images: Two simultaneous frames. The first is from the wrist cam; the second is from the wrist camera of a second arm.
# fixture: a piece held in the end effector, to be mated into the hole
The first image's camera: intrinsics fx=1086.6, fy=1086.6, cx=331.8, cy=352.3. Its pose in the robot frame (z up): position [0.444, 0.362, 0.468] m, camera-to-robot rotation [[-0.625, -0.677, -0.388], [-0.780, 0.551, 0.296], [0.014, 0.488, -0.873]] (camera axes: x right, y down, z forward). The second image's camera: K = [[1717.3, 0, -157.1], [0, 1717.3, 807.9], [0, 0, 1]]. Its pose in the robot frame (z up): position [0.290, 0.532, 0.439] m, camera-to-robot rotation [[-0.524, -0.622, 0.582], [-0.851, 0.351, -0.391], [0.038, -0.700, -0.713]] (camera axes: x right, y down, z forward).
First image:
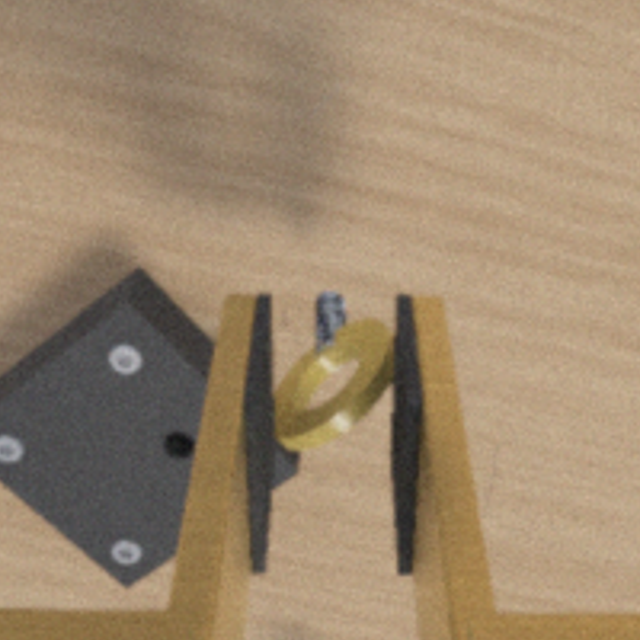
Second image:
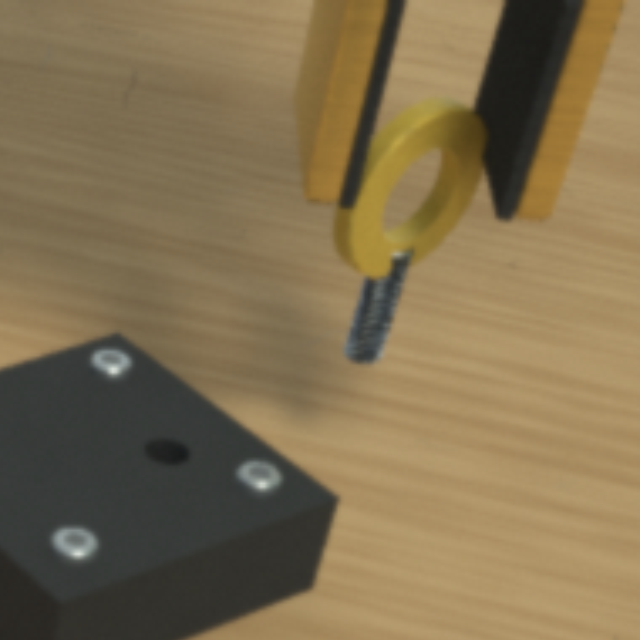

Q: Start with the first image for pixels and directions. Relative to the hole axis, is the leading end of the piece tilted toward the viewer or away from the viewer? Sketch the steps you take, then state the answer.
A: Leading end at (330, 303)
20 mm back along its center line: (333, 392)
If it were straight, that would be at (332, 385)
The difference has a component of 6.4 px away from the viewer
At about 7.87 px/mm, that's 6.4 / 7.87 = 0.8 mm
Its back end leans asin(0.8 / 20) = 2° that way, so its leading end points toward the viewer
=> toward

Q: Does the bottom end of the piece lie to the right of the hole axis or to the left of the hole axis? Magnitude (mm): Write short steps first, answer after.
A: Leading end at (330, 303), hole at (179, 445)
Gap along the axis ≈ 0.2 mm
Pushed straight in, it lands at (330, 302)
Its miss has a component of 136.2 px to the right
Scale that way ≈ 7.72 px/mm
Offset = 136.2 / 7.72 = 17.6 mm
=> right, 17.6 mm

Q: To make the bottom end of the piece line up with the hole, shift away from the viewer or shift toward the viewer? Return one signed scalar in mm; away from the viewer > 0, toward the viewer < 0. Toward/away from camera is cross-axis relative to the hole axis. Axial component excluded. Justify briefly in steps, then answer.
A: The first image: leading end at (330, 303), hole at (179, 445)
The second image: leading end at (361, 355), hole at (167, 451)
Let g be the gap along the axis, d the offset away from the first image's camera, and s the offset to the right in the first image
s ≈ 17.6 mm
In the first image it looks -20.7 mm out along the axis: 0.57 g + 0.82 d - 0.09 s = -20.7
In the second image it looks 12.9 mm out along the axis: 0.84 g - 0.54 d = 12.9
Solving: g = 0.3 mm, d = -23.5 mm
=> +23.5
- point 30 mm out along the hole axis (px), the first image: (149, 598)
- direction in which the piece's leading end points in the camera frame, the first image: [-0.02, -0.52, 0.85]
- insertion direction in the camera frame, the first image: [-0.01, -0.49, 0.87]
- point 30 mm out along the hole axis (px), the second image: (228, 148)
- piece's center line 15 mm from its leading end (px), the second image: (401, 222)
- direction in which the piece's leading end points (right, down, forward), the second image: [-0.04, 0.67, 0.74]
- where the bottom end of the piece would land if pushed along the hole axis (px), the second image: (361, 357)

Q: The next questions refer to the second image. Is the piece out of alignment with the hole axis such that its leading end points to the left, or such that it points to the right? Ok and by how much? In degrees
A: left, 1 deg
